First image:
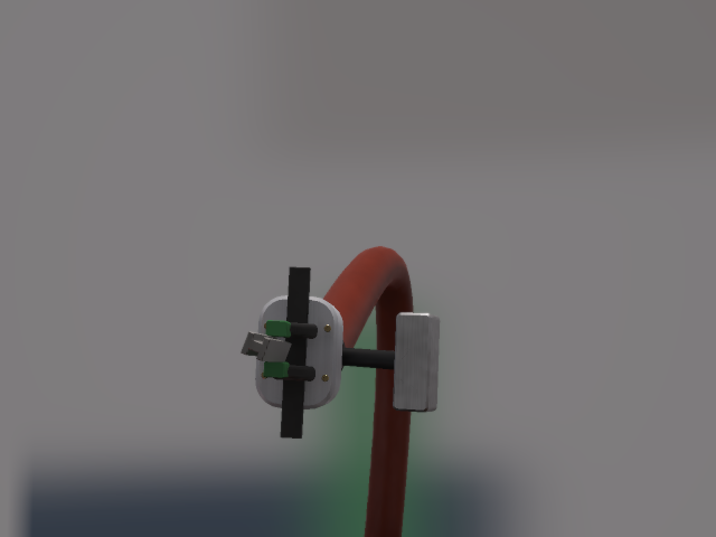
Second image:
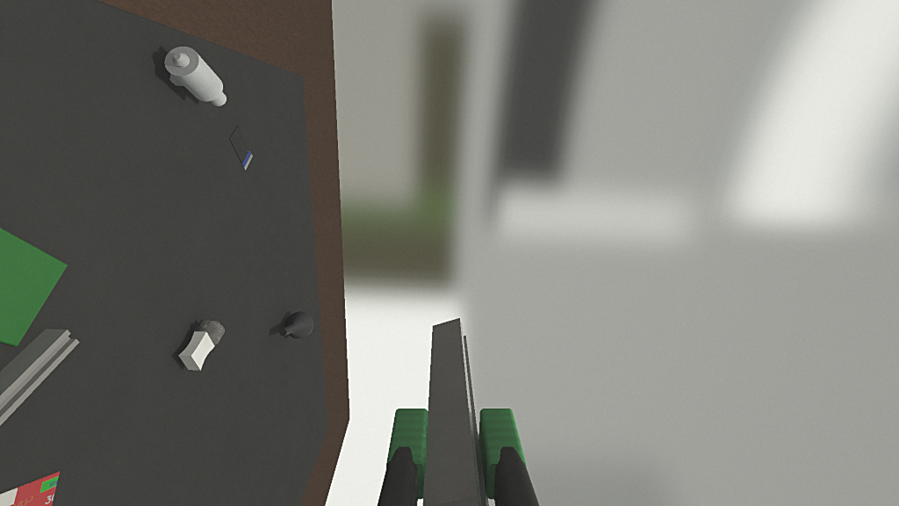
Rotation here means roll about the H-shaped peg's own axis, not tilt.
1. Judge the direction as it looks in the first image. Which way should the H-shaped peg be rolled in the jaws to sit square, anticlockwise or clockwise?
Anticlockwise
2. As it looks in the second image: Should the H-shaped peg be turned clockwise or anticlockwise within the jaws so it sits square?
Clockwise
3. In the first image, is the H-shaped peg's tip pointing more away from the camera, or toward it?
Toward
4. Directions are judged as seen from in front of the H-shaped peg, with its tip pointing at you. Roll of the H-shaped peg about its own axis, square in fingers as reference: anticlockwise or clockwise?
Clockwise
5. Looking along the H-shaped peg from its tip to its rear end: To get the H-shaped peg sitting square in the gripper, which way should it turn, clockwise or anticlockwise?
Anticlockwise
